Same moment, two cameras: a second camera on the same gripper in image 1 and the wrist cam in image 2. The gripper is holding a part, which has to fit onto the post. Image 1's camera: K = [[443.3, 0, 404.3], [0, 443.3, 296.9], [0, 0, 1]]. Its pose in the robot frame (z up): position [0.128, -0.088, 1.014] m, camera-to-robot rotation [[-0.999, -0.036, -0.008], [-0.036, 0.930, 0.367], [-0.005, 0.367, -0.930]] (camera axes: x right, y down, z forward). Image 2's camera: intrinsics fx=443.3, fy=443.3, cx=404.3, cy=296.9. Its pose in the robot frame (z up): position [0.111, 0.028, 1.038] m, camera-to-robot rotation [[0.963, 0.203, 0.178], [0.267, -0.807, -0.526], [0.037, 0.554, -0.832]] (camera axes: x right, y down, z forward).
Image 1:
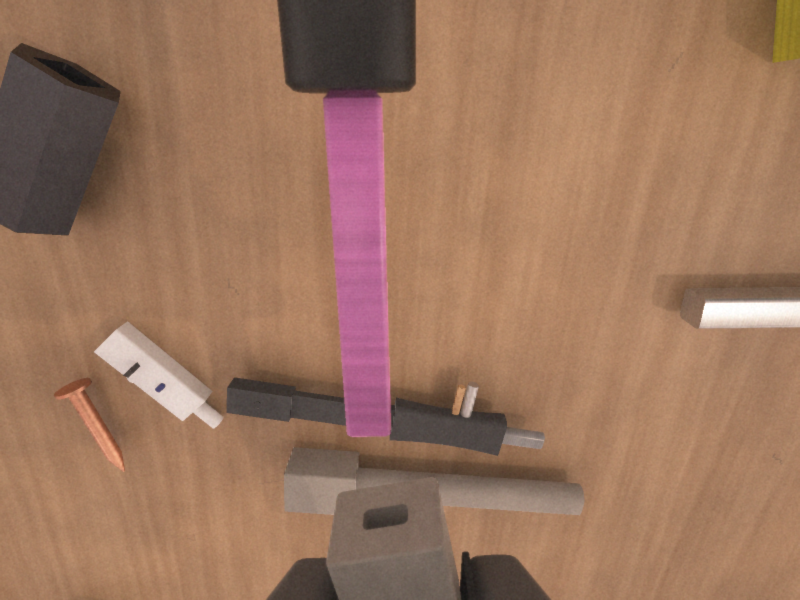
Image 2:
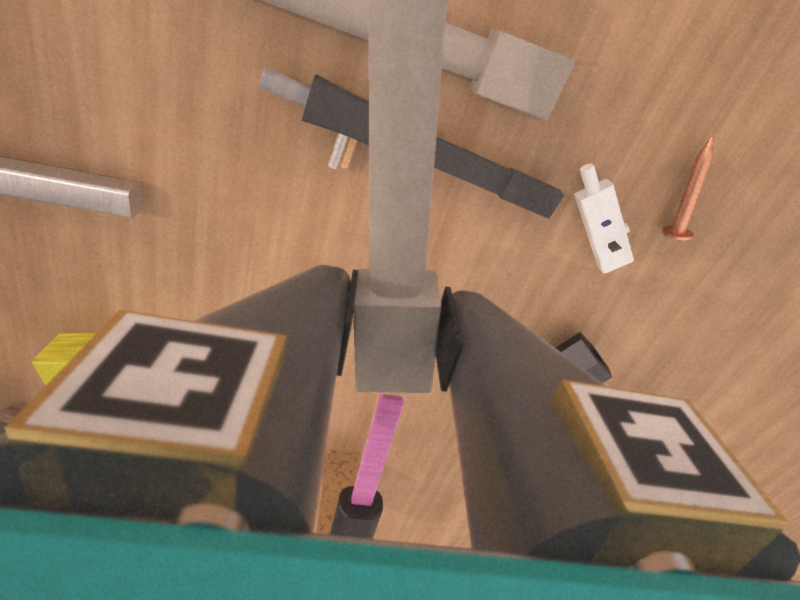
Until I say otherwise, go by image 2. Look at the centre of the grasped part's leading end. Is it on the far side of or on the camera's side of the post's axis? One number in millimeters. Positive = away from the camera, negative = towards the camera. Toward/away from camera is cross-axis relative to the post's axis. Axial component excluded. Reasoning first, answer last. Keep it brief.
Image 2: leading end at x=393, y=371, post at x=392, y=397
Image 1: leading end at x=385, y=516, post at x=369, y=433
Let g be the gap along the axis, d the offset away from image 2's camera, and s the offset to the right in image 2
s ≈ -1.3 mm
In image 2 it looks 5.3 mm out along the axis: 0.71 g + 0.71 d + 0.01 s = 5.3
In image 1 it looks 11.4 mm out along the axis: 0.78 g - 0.62 d + 0.07 s = 11.4
Solving: g = 11.5 mm, d = -4.0 mm
=> -4.0
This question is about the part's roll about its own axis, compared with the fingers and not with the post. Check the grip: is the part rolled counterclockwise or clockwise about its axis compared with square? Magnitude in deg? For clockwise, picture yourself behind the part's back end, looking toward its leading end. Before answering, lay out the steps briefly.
Across its leading end, its midline runs from x=357, y=370 to x=430, y=372
Square in the fingers, that would run from x=357, y=371 to x=430, y=372
So it's rolled about 0°
=> 0 degrees
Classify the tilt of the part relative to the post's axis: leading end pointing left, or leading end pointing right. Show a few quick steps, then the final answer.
Leading end at x=393, y=371
50 mm back along its center line: x=402, y=132
If it were straight, that would be at x=460, y=139
The difference has a component of 56.7 px left
At about 6.45 px/mm, that's 56.7 / 6.45 = 8.8 mm
Its back end leans asin(8.8 / 50) = 10° that way, so its leading end points right
=> Right
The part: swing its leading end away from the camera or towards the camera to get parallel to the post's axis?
Towards
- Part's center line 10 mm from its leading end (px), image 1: x=399, y=566
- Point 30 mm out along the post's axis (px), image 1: x=376, y=582
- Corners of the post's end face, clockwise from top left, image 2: x=382, y=393, x=401, y=396, x=401, y=401, x=382, y=398
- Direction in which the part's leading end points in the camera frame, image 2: [-0.04, 0.83, 0.56]
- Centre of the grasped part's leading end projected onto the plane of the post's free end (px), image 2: x=383, y=408
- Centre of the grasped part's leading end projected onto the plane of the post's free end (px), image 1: x=383, y=451
